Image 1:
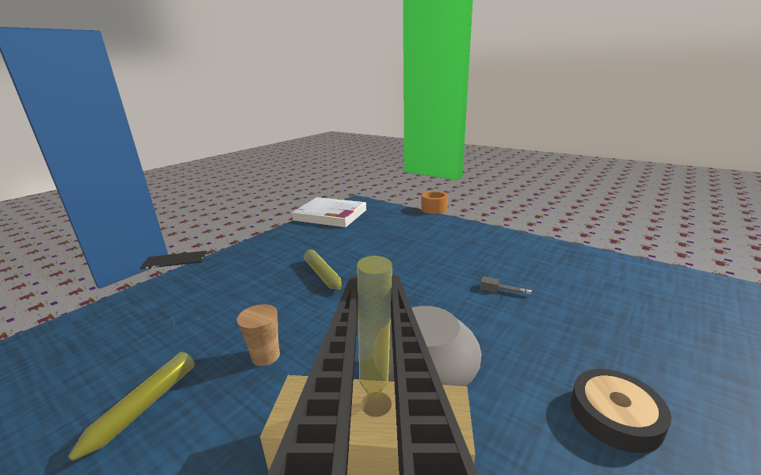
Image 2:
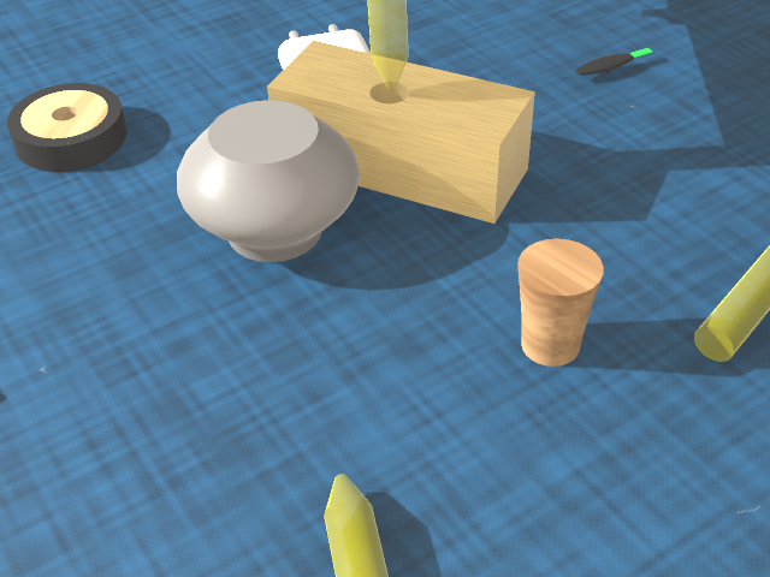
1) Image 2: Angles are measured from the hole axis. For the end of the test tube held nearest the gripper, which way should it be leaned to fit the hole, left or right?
right
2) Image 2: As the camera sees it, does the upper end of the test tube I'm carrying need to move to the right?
Yes
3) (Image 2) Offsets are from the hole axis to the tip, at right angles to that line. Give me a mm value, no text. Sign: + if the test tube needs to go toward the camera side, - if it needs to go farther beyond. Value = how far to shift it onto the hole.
-1
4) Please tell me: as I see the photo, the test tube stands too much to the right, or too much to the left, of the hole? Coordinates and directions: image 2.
Too much to the right
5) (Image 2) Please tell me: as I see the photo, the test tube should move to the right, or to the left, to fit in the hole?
To the left
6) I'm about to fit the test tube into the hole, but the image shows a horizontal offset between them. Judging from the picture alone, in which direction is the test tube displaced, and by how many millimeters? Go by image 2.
Right, 1 mm.
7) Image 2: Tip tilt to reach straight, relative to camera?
3.4° away from the camera.
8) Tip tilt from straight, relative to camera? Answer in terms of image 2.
3.4° toward the camera.
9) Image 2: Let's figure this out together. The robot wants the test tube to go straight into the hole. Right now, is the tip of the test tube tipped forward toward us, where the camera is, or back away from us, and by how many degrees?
Forward toward us, 3.4 degrees.
